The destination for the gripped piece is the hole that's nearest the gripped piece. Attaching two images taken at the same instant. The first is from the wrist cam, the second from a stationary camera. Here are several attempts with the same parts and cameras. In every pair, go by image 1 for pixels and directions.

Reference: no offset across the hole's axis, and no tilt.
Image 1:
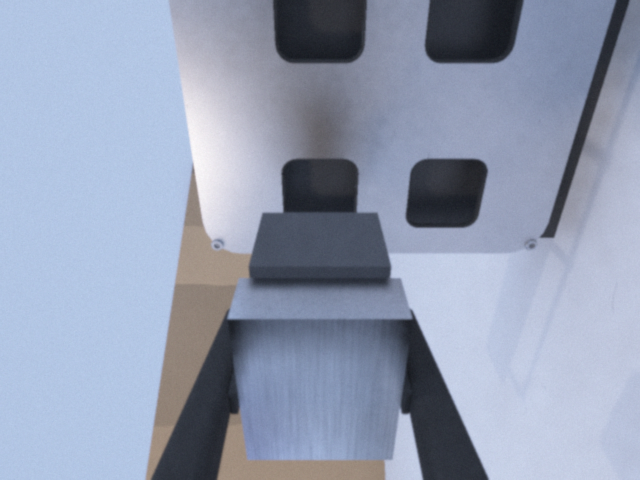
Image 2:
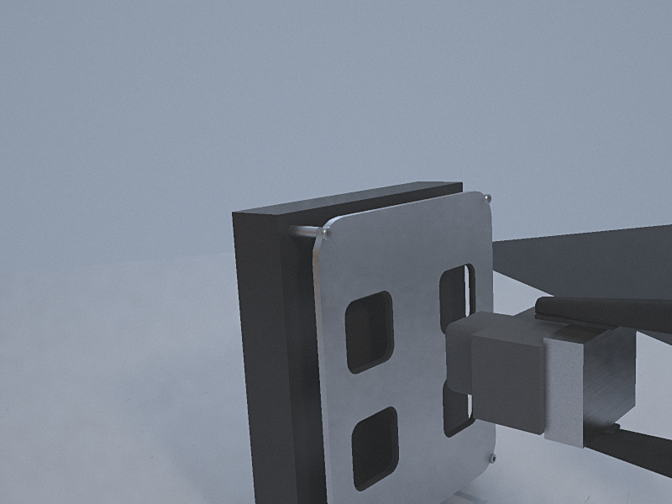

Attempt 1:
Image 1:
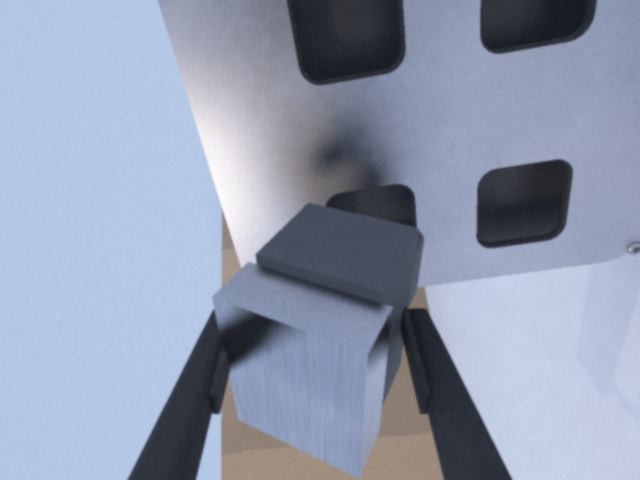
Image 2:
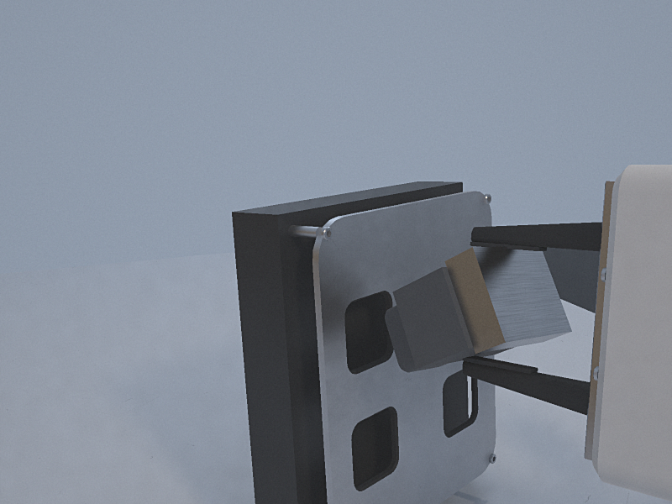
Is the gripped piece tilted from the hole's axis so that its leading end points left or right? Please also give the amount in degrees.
Right, 27 degrees
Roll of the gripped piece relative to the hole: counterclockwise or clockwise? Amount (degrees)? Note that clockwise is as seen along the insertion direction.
Clockwise, 10 degrees
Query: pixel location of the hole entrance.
(372, 228)
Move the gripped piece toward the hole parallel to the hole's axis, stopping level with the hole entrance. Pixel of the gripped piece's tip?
(373, 223)
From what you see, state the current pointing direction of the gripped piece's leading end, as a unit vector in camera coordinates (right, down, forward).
[0.45, -0.52, 0.73]
